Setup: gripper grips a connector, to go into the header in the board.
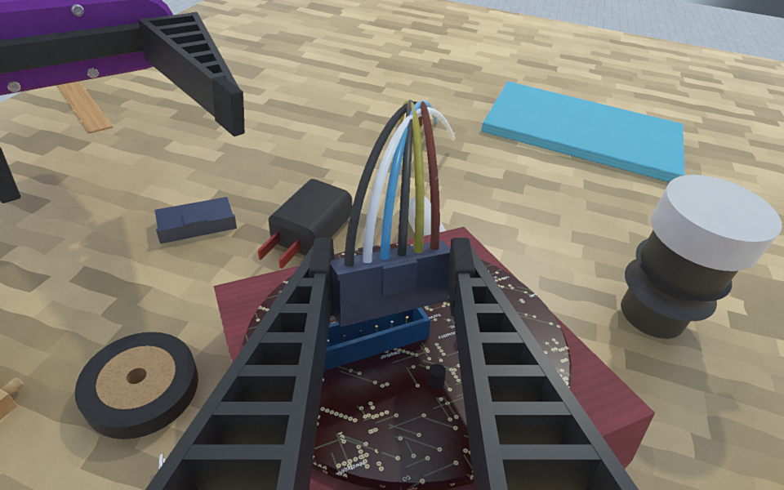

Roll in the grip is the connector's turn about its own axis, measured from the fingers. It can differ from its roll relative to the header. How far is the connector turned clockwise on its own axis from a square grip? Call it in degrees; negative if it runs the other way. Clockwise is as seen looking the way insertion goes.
-25
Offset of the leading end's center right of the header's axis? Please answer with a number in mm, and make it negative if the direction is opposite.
7.6
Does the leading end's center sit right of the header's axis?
yes
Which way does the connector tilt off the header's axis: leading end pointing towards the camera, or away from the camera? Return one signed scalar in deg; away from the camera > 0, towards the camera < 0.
-7
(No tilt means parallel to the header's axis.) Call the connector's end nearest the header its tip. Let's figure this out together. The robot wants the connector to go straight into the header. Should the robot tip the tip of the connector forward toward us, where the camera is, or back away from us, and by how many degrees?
Back away from us, 7 degrees.
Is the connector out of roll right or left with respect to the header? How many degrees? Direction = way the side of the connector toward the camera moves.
right, 1 degree
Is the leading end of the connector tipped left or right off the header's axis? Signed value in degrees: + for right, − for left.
-1
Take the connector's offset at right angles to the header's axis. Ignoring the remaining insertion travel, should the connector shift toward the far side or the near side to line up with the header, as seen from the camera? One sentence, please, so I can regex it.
It should shift toward the far side.
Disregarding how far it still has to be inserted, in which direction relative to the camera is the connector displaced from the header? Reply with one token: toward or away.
toward
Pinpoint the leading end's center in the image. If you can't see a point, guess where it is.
[391, 307]
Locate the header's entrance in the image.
[368, 325]
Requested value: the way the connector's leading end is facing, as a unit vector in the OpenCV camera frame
[-0.04, 0.89, 0.46]
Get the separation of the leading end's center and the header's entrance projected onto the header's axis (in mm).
10.7 mm
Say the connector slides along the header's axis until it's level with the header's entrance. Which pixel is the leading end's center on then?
[390, 330]
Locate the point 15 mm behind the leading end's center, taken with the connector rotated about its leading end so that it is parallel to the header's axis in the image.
[391, 271]
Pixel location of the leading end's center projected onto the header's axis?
[368, 302]
